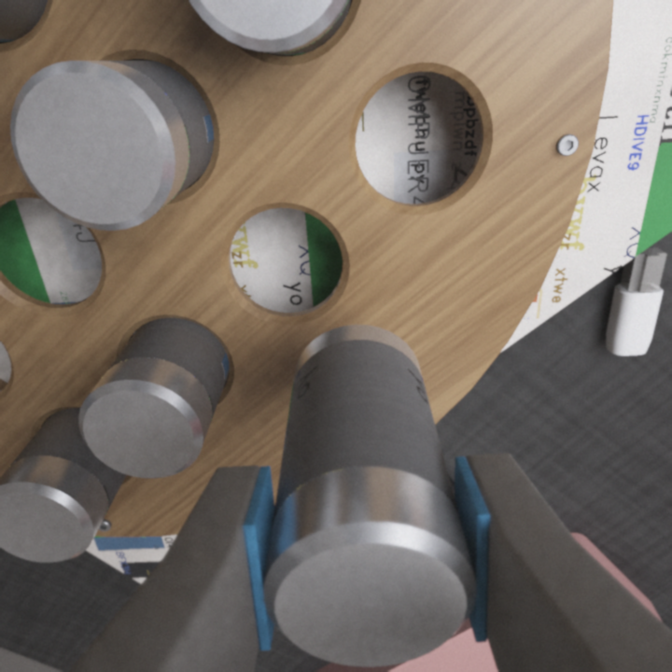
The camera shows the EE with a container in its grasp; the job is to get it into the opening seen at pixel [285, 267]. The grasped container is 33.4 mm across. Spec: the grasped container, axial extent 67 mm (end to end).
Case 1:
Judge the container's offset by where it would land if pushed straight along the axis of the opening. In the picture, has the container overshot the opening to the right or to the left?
It has overshot to the right.
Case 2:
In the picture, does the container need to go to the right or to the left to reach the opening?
It needs to go to the left.
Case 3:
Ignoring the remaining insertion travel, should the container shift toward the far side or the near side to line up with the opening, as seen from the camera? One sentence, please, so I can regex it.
It should shift toward the near side.
